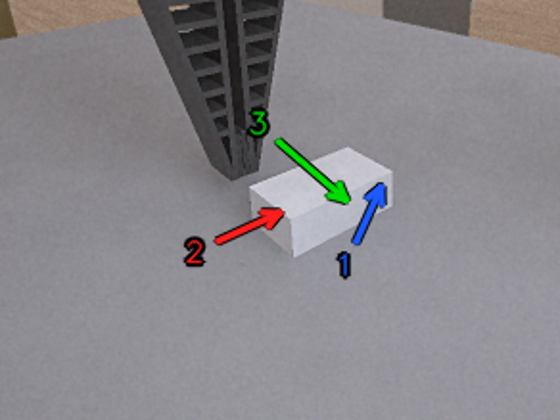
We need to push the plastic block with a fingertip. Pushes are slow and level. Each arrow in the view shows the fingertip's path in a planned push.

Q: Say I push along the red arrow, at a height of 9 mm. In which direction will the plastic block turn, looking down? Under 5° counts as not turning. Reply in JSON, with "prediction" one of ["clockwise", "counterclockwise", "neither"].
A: {"prediction": "neither"}
